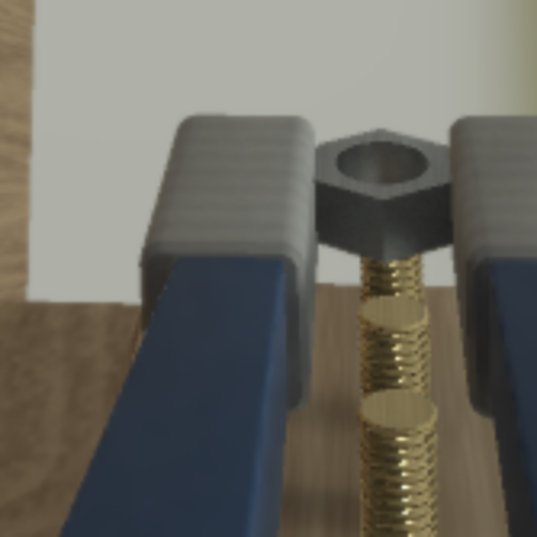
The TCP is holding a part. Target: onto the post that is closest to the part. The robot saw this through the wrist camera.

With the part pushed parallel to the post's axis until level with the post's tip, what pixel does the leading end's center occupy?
x=389, y=425

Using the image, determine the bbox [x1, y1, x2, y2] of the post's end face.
[358, 388, 436, 429]

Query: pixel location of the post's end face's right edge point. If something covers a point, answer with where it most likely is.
x=436, y=409

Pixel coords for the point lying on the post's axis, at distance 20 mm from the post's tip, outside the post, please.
x=390, y=154

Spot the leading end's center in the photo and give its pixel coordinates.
x=383, y=227

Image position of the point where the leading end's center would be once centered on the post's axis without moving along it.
x=392, y=213

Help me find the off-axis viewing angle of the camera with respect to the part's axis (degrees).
61.3

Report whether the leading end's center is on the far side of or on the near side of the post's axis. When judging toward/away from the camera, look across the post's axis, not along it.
Near side

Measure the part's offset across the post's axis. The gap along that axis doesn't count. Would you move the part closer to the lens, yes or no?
No

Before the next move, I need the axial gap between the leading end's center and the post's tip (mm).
15

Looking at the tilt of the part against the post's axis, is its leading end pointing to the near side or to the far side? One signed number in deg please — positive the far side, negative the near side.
3.8

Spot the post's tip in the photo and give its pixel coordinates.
x=397, y=408
